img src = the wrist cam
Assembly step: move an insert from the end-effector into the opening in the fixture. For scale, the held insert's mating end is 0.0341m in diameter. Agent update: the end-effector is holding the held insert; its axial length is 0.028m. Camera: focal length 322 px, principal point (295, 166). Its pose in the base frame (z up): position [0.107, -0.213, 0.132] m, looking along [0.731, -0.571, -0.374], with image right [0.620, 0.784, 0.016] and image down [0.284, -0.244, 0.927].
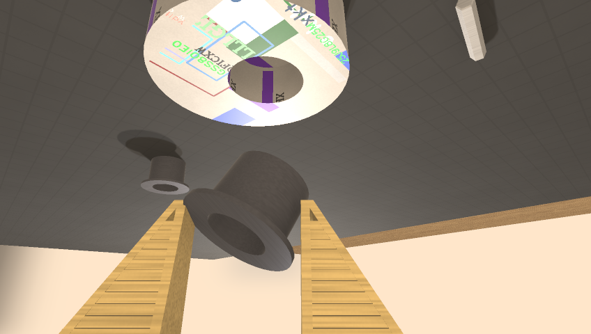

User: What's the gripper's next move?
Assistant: Swing the insert's tail end 28° right and 16° farther from the camera, pivoting on its leading end. Shift the insert 3.5 mm left and 5.0 mm farther from the camera. Then push it straight in.
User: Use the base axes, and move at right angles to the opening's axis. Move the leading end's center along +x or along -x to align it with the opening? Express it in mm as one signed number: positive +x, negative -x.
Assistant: 1.3
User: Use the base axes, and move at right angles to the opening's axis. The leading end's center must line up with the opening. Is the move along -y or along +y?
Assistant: -y
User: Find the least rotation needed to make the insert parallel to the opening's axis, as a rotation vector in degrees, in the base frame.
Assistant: [-10, 30, 0]
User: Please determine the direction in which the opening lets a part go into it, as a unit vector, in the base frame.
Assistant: [0.00, 0.00, -1.00]
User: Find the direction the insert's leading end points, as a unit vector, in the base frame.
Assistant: [0.50, 0.17, -0.85]
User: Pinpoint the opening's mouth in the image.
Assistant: (265, 82)
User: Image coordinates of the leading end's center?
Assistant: (271, 181)
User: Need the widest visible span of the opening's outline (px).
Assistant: 76 px
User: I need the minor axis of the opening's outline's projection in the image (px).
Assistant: 46 px
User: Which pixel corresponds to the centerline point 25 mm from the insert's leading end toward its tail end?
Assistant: (240, 228)
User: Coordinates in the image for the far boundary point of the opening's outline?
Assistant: (265, 103)
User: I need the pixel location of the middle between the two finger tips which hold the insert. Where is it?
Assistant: (246, 206)
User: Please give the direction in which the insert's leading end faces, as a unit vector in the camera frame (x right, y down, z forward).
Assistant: [0.43, -0.68, 0.59]
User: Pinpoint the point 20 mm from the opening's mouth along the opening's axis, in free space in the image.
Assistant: (265, 117)
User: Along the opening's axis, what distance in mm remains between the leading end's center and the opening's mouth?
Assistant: 53.8 mm
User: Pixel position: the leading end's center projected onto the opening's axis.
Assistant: (263, 185)
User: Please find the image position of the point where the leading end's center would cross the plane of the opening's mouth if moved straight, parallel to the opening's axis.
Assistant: (273, 76)
